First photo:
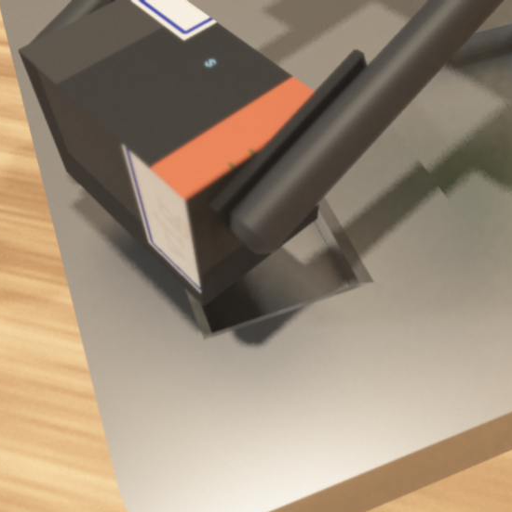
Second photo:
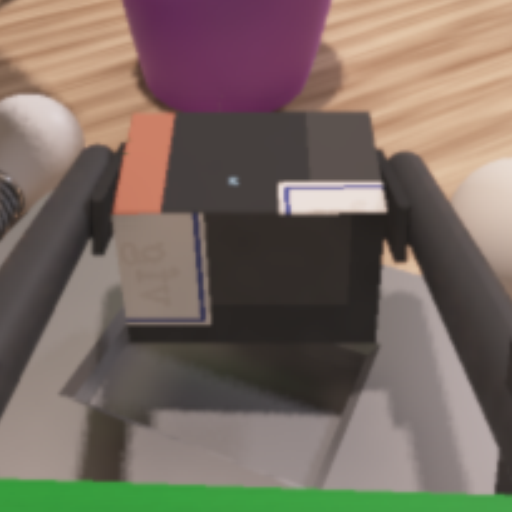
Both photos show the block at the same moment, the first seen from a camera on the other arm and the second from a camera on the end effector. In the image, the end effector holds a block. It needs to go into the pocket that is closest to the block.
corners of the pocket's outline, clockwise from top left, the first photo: [148, 166], [277, 130], [360, 277], [210, 328]
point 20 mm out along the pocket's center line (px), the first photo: [243, 151]
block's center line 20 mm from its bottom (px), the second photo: [250, 205]
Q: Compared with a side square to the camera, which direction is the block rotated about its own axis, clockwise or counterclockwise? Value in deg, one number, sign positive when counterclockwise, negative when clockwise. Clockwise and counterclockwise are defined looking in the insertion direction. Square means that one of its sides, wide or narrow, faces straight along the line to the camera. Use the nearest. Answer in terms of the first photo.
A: 32
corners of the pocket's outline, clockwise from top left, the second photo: [153, 277], [368, 348], [311, 482], [72, 390]
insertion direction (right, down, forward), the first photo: [0.00, 0.58, 0.81]
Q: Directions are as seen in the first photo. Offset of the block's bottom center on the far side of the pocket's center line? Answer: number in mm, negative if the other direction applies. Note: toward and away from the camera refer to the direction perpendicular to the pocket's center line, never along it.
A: -1.8
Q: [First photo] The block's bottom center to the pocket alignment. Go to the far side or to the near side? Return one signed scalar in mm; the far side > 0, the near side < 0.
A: 1.8
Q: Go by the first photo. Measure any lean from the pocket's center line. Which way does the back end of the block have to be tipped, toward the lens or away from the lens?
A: Away from the lens
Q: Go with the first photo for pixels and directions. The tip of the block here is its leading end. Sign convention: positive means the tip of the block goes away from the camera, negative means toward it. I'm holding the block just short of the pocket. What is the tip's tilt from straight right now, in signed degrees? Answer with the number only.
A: 2
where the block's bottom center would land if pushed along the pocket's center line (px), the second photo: [251, 327]
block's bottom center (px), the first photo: [189, 195]
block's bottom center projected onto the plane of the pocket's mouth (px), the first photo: [195, 230]
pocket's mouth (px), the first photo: [247, 218]
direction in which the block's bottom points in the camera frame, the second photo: [0.04, 0.81, 0.58]
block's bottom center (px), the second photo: [253, 287]
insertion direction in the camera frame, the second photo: [0.00, 0.80, 0.60]
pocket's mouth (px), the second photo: [224, 368]
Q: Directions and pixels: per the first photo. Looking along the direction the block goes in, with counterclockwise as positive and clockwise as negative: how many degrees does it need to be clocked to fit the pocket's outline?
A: -22°
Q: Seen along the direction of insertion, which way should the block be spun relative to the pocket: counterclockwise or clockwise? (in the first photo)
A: It should be spun clockwise.
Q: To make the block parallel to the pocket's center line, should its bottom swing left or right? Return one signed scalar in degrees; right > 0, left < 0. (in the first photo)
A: 1
